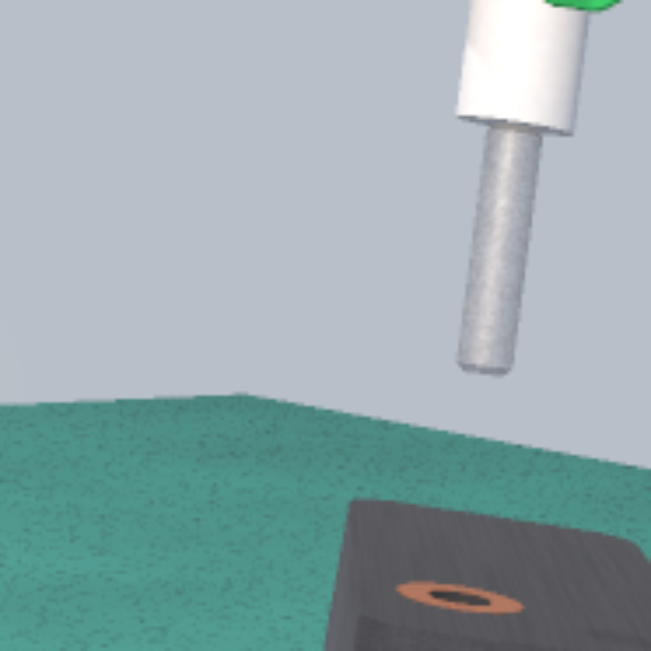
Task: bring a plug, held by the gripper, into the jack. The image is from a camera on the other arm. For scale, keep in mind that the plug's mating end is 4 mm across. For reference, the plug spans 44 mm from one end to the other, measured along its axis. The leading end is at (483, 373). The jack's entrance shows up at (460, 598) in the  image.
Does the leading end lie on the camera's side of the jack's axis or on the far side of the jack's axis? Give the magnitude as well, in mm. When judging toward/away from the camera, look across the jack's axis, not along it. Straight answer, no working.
camera's side, 1 mm
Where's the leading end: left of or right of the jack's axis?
left
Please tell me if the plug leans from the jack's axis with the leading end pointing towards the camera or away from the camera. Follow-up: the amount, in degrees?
towards, 5°
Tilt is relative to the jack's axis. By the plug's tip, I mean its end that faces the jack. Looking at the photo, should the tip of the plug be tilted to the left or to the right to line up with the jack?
To the left.
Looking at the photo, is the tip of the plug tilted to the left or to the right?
To the right.
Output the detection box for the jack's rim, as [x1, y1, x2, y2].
[427, 590, 492, 606]
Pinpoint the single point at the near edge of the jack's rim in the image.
(459, 604)
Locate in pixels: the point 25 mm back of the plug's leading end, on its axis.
(528, 29)
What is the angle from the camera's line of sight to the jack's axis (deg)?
79°
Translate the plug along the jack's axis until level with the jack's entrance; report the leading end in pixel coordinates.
(443, 598)
